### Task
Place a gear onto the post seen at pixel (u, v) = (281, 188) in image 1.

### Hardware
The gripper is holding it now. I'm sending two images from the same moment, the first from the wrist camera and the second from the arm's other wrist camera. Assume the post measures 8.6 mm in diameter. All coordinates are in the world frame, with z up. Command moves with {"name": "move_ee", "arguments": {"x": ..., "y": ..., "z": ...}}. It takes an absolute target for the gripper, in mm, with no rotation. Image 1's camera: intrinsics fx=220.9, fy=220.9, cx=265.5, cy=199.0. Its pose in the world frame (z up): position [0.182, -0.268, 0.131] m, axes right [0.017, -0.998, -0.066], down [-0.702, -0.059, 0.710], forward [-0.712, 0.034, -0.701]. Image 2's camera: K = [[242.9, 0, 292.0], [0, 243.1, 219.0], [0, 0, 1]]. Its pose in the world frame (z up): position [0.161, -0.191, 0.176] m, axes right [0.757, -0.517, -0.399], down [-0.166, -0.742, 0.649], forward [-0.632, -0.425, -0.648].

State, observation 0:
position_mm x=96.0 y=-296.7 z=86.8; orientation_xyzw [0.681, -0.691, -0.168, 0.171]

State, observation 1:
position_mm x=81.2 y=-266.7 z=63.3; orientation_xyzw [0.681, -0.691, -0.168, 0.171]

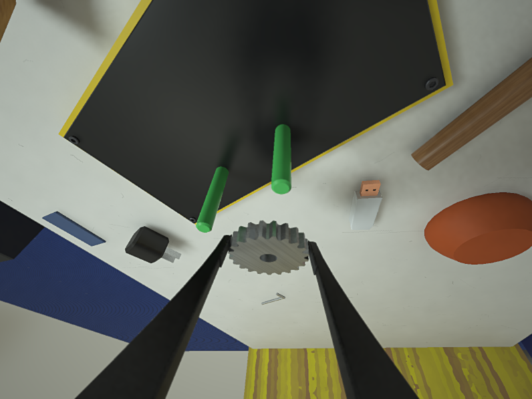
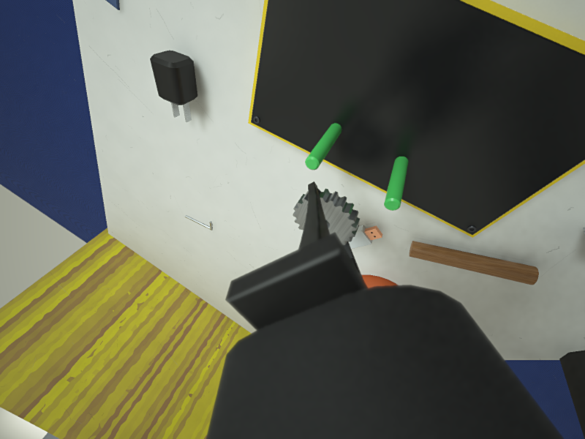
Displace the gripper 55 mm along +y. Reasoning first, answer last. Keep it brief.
Now at x=81.2 y=-266.7 z=63.3
Move by x=0.0 y=55.0 z=0.0
x: 81.2 + 0.0 = 81.2
y: -266.7 + 55.0 = -211.7
z: 63.3 + 0.0 = 63.3
=> {"name": "move_ee", "arguments": {"x": 81.2, "y": -211.7, "z": 63.3}}
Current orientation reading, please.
[0.681, -0.691, -0.168, 0.171]
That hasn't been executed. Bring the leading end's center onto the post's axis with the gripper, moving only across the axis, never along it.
{"name": "move_ee", "arguments": {"x": 120.2, "y": -270.7, "z": 63.3}}
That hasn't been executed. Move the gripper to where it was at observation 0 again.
{"name": "move_ee", "arguments": {"x": 96.0, "y": -296.7, "z": 86.8}}
